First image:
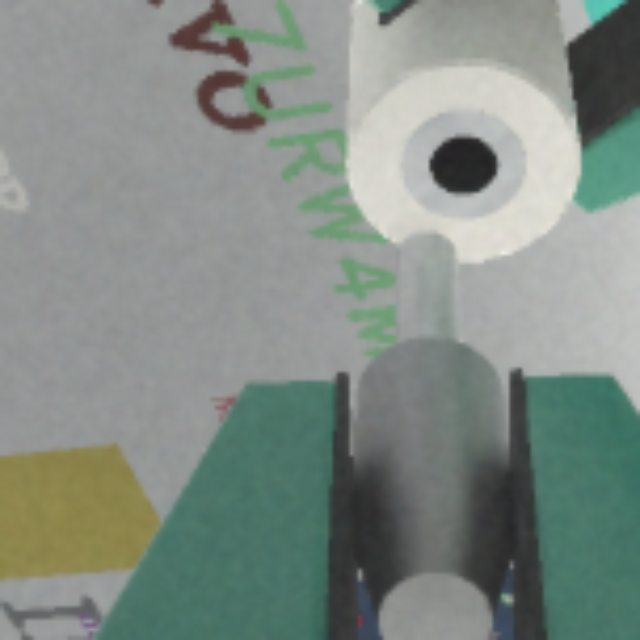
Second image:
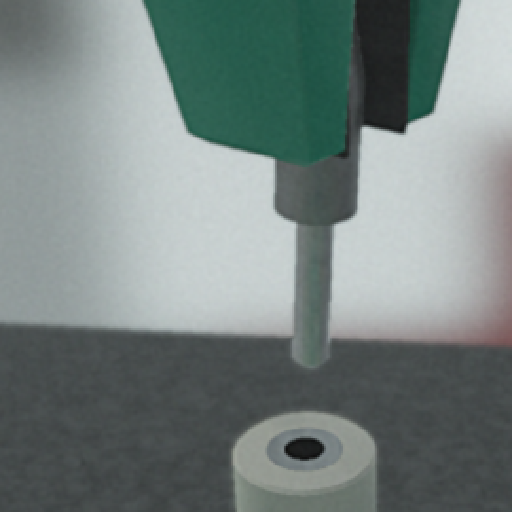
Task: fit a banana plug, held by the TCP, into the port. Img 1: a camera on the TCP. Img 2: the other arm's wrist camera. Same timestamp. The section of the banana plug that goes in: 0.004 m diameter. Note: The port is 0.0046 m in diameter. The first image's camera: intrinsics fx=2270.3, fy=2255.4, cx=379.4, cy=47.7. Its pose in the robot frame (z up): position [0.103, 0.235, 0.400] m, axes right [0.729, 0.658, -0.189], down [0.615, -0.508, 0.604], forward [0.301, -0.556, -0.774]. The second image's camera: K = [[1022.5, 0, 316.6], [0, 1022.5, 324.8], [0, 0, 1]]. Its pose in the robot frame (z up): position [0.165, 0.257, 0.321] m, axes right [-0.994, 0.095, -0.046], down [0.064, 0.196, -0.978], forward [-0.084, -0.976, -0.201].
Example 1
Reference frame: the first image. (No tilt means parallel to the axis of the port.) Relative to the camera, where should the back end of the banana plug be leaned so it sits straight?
Away from the camera
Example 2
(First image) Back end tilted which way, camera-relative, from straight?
Toward the camera.
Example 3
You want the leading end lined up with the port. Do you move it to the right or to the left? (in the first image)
Right
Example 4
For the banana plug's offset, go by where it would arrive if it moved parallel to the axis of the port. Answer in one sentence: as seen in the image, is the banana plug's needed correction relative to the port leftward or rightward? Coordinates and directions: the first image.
Its needed correction is rightward.
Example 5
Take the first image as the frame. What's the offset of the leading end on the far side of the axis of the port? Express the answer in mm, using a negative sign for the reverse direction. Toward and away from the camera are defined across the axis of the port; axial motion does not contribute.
1.1
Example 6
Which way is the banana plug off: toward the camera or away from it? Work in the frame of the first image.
Away from the camera, 1.1 mm.
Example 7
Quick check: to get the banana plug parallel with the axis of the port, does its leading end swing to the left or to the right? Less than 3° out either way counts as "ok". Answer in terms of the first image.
ok
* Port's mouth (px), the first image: (463, 165)
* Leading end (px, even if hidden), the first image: (426, 254)
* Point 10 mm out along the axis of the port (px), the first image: (468, 241)
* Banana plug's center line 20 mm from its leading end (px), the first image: (430, 420)
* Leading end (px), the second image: (310, 361)
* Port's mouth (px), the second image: (304, 449)
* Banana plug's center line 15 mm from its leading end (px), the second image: (314, 235)
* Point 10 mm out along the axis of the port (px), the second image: (302, 370)
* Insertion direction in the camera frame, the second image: [0.02, 0.89, 0.46]
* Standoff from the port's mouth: 9.6 mm
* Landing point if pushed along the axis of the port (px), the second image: (312, 434)
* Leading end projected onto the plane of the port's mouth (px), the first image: (424, 181)
